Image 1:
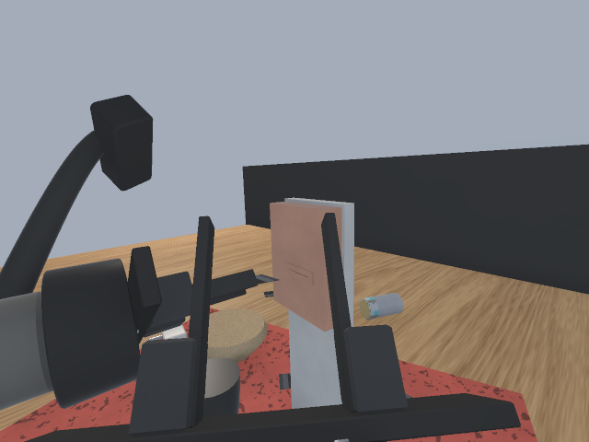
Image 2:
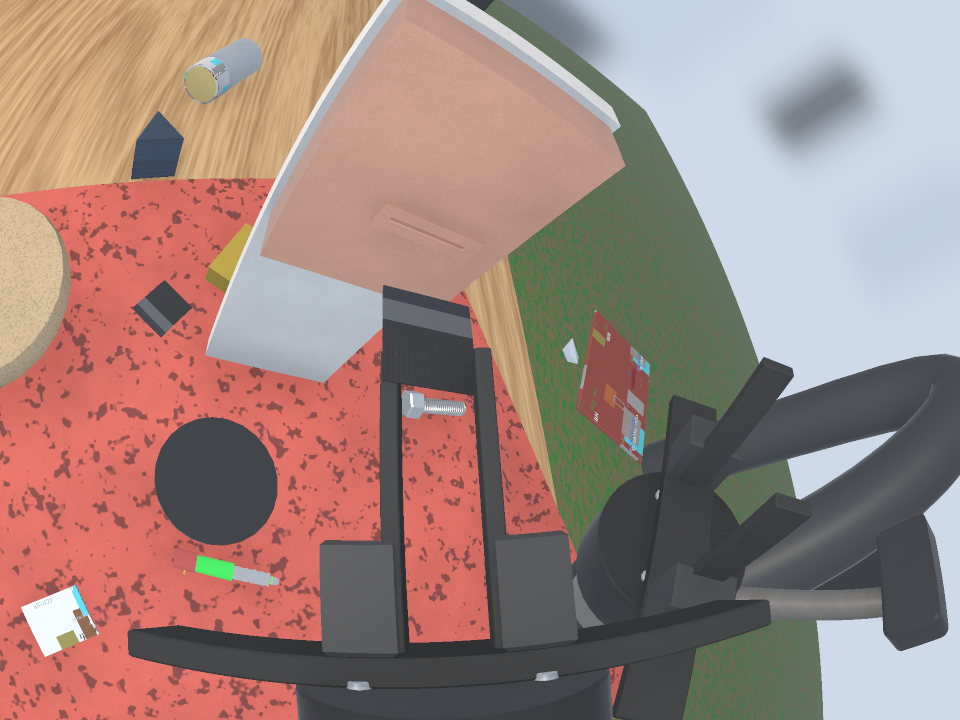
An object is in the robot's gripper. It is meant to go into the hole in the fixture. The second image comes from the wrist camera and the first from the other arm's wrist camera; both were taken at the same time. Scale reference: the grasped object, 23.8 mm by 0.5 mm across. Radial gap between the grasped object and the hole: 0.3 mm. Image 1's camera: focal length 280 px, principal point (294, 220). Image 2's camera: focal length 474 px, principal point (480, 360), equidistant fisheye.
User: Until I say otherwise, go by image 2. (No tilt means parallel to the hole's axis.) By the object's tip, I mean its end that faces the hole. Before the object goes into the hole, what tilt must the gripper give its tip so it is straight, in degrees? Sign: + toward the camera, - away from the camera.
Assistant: +5°
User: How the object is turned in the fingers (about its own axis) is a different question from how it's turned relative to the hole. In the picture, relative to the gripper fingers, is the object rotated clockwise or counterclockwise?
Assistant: It's rotated clockwise.
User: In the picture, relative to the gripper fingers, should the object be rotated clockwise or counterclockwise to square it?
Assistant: It should be rotated counterclockwise.
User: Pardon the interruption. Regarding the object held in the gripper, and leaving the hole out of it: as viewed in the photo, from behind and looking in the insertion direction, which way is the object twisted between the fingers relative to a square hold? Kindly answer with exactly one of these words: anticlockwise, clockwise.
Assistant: clockwise
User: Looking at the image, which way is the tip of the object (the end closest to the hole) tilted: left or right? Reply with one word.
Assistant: left
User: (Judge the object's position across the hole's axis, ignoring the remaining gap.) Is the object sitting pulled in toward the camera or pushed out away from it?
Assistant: Pulled in toward the camera, 3 mm.
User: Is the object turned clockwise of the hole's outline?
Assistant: No.
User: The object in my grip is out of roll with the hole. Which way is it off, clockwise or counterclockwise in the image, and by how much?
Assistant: Counterclockwise, by 7°.
